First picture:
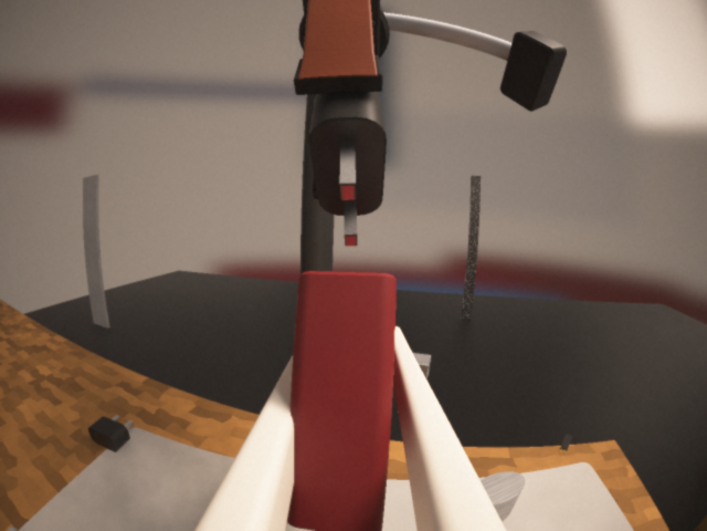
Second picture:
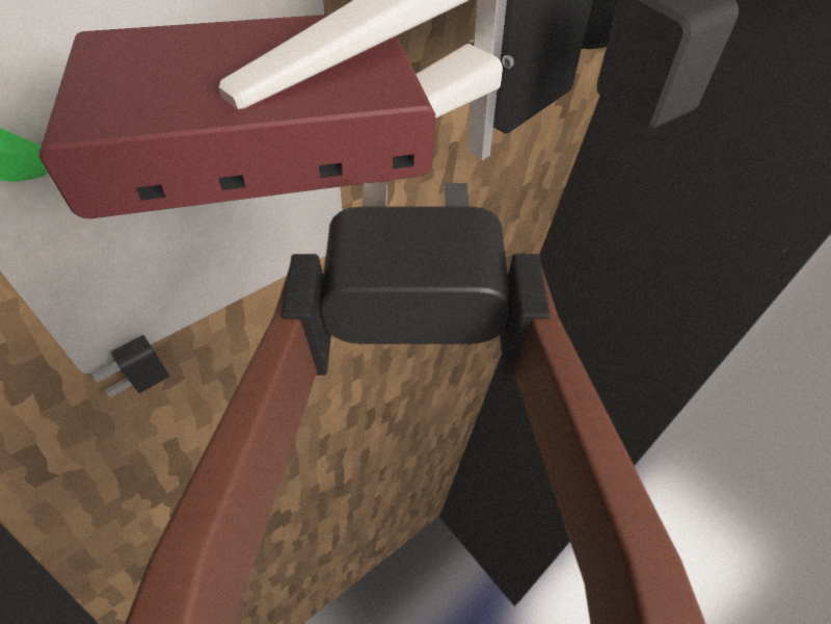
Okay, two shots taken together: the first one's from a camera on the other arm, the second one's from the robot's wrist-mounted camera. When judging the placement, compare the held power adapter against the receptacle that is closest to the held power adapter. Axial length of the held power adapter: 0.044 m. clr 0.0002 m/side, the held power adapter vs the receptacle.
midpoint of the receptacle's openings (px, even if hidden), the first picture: (335, 288)
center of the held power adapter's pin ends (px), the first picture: (349, 219)
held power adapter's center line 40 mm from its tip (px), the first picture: (348, 135)
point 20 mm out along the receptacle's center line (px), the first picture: (339, 226)
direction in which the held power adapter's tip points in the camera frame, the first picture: [0.00, 0.86, -0.50]
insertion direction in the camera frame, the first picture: [-0.05, 0.96, -0.27]
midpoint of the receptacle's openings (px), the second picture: (367, 166)
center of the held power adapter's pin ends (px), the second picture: (415, 187)
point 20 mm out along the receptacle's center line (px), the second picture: (381, 208)
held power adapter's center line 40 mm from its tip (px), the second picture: (415, 305)
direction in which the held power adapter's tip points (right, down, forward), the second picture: [0.00, -0.82, 0.57]
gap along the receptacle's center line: 0.0179 m
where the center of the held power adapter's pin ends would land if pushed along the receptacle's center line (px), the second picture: (400, 150)
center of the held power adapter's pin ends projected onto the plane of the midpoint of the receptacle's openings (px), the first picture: (346, 281)

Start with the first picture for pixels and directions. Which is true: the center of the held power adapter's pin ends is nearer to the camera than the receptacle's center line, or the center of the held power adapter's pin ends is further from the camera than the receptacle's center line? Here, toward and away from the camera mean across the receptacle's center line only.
nearer

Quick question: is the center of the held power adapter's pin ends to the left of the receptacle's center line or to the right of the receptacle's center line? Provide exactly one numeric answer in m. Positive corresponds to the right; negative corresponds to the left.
0.0029

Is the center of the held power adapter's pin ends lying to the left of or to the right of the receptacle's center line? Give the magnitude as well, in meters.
right, 0.0029 m

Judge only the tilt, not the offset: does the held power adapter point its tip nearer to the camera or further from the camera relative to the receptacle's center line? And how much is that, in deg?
nearer, 14.5 degrees

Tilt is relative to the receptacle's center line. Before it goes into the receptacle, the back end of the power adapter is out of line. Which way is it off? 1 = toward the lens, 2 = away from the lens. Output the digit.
2

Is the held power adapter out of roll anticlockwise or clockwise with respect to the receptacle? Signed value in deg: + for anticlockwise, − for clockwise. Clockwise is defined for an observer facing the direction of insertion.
2.5
